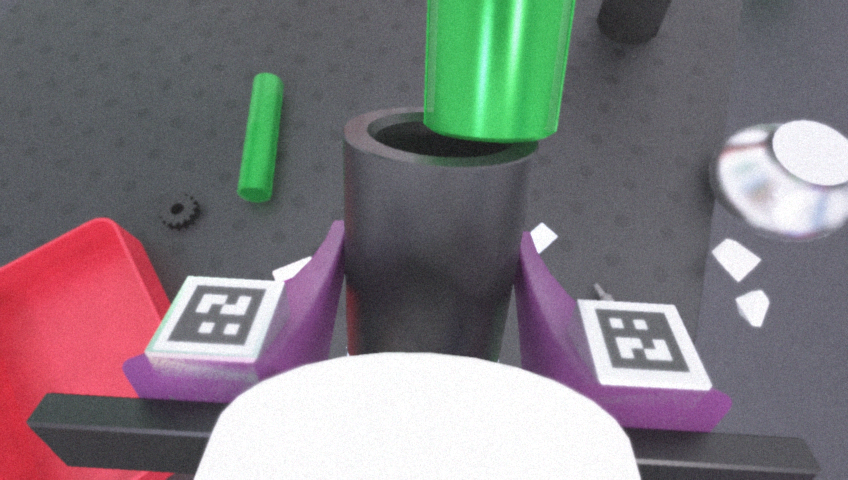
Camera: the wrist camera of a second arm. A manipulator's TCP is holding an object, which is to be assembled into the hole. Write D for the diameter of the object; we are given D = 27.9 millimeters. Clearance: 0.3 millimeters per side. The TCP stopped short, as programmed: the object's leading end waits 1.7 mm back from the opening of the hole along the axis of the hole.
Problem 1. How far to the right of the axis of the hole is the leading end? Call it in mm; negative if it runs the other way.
+10.2
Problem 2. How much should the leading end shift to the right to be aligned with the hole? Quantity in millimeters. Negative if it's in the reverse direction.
-10.2
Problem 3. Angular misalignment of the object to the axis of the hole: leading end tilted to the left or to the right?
right
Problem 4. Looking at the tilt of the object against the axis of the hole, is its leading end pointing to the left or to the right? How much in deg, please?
right, 2°
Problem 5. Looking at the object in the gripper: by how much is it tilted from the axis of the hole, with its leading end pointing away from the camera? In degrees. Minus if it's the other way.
-5
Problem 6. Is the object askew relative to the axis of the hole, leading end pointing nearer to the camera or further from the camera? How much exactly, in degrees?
nearer, 5°
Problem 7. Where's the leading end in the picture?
[488, 129]
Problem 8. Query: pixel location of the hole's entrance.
[440, 131]
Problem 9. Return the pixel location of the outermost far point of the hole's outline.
[445, 114]
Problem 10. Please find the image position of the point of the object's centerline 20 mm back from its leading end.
[497, 26]
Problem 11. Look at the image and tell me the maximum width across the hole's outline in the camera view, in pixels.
131 px
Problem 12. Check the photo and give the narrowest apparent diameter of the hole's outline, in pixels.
39 px
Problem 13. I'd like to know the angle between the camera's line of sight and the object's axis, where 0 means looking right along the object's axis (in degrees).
79°
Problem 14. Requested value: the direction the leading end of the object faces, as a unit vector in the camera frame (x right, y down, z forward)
[-0.03, 0.91, 0.41]
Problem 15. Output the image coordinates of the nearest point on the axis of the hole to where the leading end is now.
[441, 124]
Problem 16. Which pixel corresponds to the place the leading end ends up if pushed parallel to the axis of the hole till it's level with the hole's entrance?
[487, 136]
